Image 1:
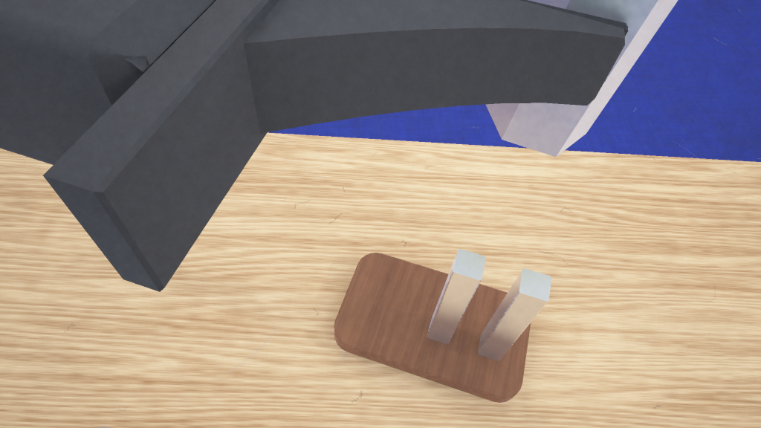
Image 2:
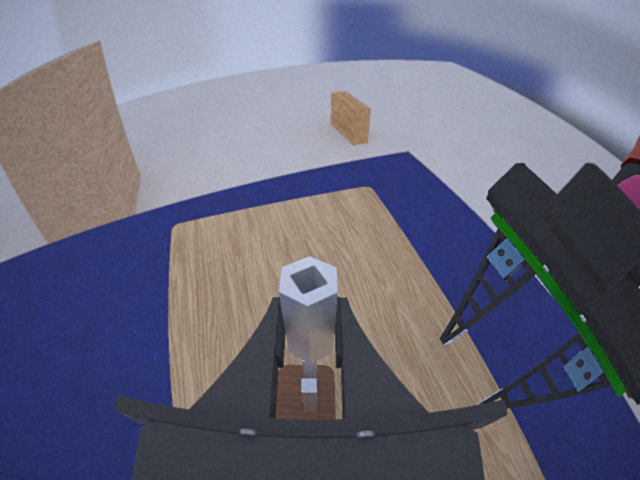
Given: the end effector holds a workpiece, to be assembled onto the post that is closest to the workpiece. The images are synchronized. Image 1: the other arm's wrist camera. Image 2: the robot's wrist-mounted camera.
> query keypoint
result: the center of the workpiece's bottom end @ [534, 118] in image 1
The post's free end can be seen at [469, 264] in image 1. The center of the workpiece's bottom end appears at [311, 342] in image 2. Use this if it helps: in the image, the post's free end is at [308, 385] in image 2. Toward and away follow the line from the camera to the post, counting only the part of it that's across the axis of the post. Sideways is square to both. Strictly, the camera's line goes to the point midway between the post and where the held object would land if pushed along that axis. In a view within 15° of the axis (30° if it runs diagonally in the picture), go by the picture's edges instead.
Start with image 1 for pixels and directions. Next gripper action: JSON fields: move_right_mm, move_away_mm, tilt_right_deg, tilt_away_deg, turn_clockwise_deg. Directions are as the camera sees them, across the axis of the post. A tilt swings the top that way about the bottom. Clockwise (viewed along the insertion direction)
{"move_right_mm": 0.2, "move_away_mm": 3.2, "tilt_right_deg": -4, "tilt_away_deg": -1, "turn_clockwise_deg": 30}
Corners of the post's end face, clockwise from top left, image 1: [458, 248], [486, 256], [481, 280], [452, 271]
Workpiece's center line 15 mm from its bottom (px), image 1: [566, 58]
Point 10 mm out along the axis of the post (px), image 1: [476, 248]
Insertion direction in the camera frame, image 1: [-0.07, 0.58, 0.81]
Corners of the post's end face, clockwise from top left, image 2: [301, 378], [316, 378], [316, 392], [301, 392]
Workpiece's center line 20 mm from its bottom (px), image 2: [310, 317]
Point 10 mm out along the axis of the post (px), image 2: [308, 380]
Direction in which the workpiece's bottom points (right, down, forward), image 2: [0.00, 0.75, 0.67]
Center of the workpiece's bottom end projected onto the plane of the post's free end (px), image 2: [313, 386]
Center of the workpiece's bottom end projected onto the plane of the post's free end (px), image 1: [465, 271]
